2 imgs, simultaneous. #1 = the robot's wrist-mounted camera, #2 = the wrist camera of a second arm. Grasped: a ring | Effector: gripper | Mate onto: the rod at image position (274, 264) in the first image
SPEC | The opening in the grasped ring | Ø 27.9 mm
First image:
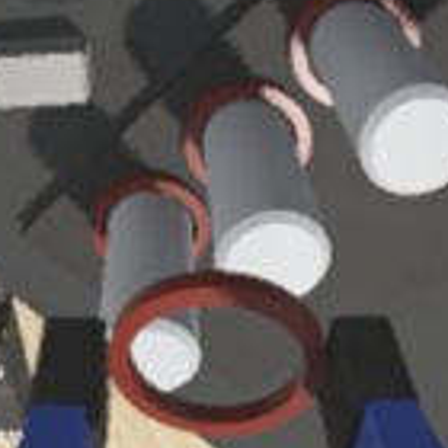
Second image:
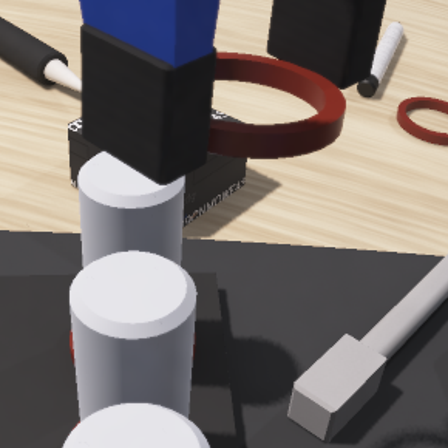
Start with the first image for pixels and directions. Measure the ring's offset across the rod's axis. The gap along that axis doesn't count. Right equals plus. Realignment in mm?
13 mm

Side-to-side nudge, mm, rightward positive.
13 mm

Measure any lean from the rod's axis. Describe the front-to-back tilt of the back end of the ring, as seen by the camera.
Leaning away from the camera

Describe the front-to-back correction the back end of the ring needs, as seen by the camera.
Leaning toward the camera

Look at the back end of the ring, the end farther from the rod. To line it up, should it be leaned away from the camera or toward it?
Toward it

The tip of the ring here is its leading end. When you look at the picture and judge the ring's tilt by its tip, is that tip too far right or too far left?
The tip is too far right.

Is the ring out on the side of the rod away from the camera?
No

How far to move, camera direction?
13 mm away from the camera.

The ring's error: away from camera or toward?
Toward the camera.
